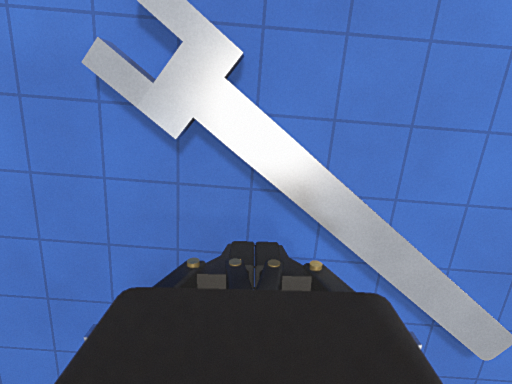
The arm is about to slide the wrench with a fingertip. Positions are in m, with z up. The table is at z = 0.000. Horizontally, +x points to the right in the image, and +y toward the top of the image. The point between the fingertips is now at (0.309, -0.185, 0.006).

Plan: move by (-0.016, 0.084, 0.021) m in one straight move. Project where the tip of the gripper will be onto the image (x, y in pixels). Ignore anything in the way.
(199, 47)

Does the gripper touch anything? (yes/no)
no
